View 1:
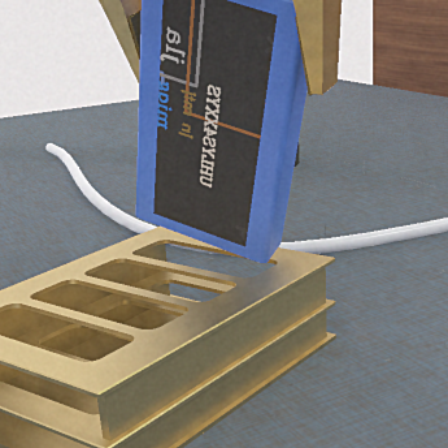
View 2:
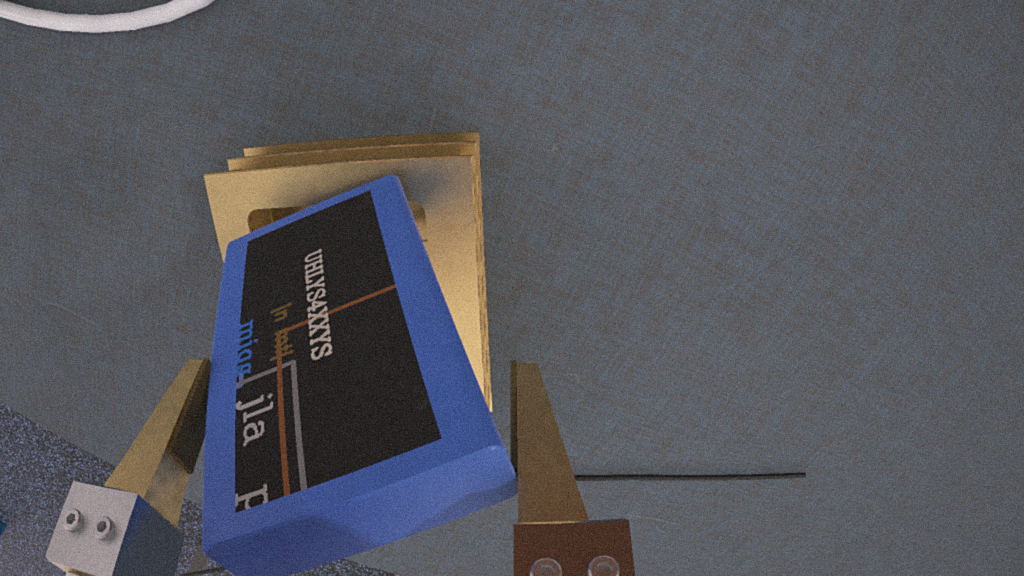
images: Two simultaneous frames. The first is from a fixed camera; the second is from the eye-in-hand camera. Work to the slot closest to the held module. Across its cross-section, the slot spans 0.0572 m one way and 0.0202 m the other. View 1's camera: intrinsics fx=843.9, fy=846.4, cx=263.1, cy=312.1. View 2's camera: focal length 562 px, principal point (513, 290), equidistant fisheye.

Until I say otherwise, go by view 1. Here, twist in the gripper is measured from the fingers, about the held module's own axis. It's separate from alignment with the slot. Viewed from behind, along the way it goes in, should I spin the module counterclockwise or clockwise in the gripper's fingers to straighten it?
clockwise

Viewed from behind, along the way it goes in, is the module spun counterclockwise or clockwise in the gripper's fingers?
counterclockwise

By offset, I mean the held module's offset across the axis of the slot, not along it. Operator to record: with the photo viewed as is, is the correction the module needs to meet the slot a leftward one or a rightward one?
Leftward

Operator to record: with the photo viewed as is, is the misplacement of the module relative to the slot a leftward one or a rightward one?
Rightward

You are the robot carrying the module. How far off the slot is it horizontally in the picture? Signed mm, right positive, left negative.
+2.7 mm

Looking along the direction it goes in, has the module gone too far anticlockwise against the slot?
Yes

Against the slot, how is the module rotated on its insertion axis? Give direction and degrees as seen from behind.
Anticlockwise 13.0°

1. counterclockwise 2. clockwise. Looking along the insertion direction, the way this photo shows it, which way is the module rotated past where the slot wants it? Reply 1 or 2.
1

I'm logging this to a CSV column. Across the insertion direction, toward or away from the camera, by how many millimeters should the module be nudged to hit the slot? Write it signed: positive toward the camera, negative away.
5.1

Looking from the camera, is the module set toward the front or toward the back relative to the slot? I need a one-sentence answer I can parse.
It is set toward the back.

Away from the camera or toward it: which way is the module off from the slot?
away

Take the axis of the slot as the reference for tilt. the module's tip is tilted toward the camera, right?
no

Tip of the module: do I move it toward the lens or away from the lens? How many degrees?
Toward the lens, 19.7°

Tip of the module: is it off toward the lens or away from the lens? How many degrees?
Away from the lens, 19.7°

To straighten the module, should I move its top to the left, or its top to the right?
Top to the left

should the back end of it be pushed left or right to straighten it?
left
